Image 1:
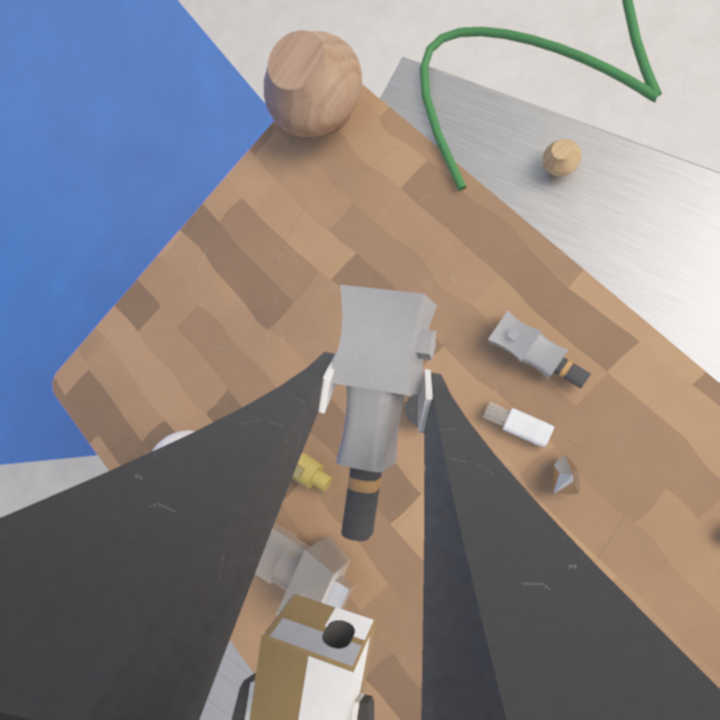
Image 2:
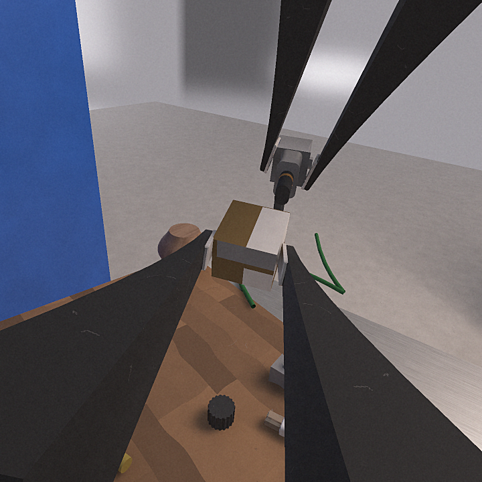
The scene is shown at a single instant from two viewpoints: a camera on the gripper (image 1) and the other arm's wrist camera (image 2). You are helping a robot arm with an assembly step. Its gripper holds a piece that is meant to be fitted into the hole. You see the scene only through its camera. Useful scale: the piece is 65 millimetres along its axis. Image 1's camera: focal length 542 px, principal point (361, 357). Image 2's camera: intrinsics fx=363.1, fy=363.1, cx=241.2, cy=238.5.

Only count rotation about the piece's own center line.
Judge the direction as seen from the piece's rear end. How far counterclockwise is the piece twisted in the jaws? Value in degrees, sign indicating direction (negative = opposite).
-13.6
